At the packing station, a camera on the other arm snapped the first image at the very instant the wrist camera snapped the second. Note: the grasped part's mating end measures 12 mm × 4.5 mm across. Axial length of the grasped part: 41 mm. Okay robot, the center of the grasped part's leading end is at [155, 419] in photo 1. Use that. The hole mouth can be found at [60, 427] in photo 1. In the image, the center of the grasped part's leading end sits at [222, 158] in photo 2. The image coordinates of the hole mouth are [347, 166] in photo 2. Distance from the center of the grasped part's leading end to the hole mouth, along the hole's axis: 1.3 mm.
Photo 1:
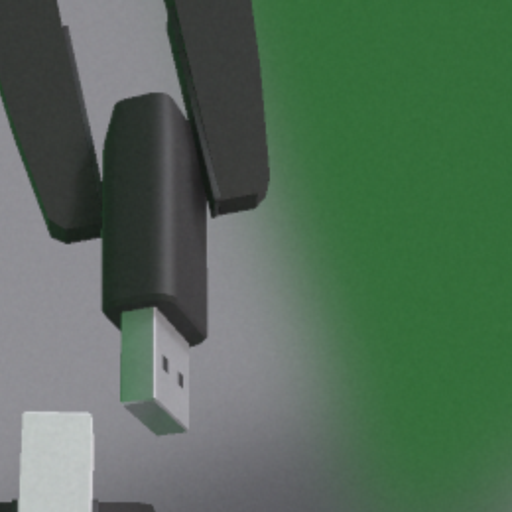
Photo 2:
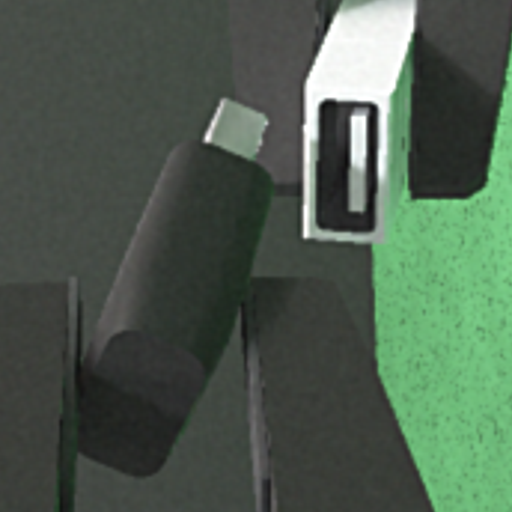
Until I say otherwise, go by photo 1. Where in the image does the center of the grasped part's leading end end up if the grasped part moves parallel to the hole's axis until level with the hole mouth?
[155, 429]
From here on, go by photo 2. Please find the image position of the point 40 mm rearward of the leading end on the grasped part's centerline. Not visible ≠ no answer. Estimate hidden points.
[137, 400]
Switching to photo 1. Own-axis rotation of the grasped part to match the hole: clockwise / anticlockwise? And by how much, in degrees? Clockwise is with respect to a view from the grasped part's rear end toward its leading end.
Anticlockwise, 22.5 degrees
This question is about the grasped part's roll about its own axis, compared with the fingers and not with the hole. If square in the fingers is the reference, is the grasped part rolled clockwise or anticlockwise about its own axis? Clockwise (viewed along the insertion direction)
Clockwise
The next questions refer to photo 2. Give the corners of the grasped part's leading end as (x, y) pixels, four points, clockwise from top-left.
[224, 96], [269, 115], [221, 218], [177, 199]
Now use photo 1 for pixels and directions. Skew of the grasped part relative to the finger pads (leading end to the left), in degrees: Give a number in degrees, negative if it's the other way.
11.5
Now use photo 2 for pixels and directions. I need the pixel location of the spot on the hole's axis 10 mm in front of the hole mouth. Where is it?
[332, 209]
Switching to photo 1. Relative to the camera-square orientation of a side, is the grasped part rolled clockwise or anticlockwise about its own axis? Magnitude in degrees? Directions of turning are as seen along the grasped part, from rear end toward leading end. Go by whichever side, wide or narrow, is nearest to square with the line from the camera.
Clockwise, 20.8 degrees
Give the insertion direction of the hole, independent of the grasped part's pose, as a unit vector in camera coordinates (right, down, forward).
[-0.04, 0.98, -0.20]
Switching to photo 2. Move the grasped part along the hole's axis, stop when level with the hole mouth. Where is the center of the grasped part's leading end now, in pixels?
[225, 153]
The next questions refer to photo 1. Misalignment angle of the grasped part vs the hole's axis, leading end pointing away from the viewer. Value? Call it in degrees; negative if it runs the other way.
-5.5
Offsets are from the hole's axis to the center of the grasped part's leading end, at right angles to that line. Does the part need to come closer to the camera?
No.
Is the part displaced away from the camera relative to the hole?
No
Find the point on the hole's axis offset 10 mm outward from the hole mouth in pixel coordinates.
[62, 348]
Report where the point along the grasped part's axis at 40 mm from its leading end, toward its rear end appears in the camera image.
[155, 126]
